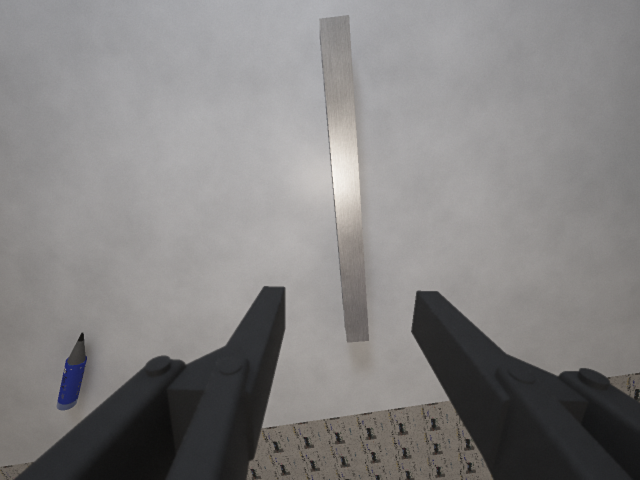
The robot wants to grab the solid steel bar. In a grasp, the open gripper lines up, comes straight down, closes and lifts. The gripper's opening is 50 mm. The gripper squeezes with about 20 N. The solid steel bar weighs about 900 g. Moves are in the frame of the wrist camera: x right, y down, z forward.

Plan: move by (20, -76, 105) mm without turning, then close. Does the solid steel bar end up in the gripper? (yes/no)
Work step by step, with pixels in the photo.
Open fingertips: (328, 177) and (391, 179)
Their height above the table: 13 mm
Way in: clear.
The fingers overlap it by 11 mm from their tips.
Width at the pads: 20 mm
Once gripped, the pads press on it head-on.
Weight: about 900 g
Center of mass: (346, 202), 20 mm horizontally from the middle of where it's gripped
The pads can hold that.
Answer: yes
